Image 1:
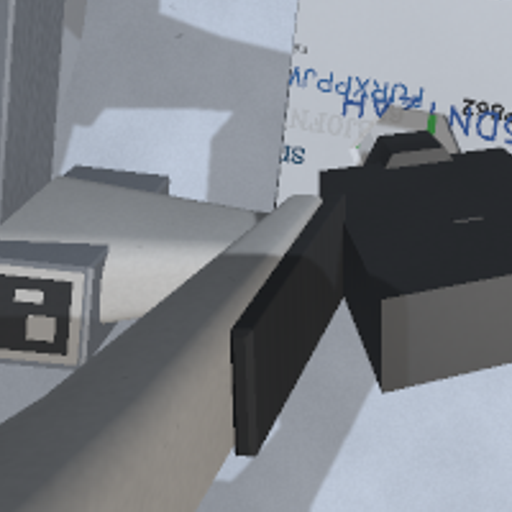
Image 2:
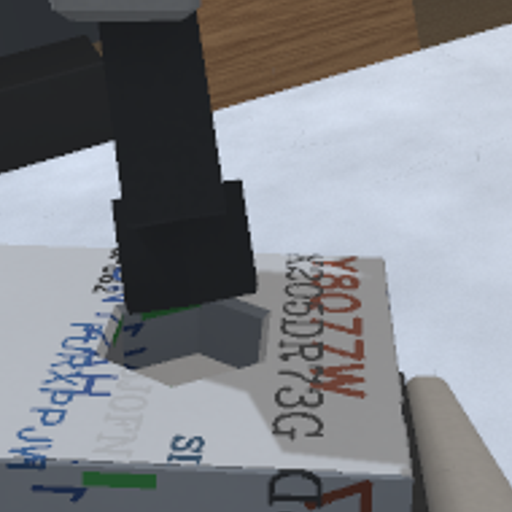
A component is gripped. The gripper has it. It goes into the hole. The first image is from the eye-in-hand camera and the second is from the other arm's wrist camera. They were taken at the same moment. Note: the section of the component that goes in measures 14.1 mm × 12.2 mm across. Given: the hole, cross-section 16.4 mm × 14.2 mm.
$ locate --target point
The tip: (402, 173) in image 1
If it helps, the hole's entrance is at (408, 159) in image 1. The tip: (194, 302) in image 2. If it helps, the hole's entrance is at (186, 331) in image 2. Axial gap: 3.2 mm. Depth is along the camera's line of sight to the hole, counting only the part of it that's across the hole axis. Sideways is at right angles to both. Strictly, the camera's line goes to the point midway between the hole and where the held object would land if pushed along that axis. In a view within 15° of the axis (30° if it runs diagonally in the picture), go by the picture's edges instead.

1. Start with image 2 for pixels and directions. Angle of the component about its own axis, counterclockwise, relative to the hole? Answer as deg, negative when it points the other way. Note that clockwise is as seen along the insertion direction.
+8
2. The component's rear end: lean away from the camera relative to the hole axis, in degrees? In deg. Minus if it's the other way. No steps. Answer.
+27
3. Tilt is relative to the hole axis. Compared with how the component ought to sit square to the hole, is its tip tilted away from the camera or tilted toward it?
Toward it
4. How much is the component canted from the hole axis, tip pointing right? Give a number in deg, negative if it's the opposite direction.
+8
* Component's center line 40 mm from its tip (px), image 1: (487, 282)
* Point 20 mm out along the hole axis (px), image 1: (369, 227)
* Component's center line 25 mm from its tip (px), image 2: (157, 47)
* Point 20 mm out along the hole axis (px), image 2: (183, 134)
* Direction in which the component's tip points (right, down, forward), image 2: [0.16, 0.97, -0.17]
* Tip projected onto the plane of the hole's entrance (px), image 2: (194, 332)
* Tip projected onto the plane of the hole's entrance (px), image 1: (407, 163)
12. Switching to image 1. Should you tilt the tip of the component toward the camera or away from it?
toward
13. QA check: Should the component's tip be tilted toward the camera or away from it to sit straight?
The tip should be tilted 21° toward the camera.
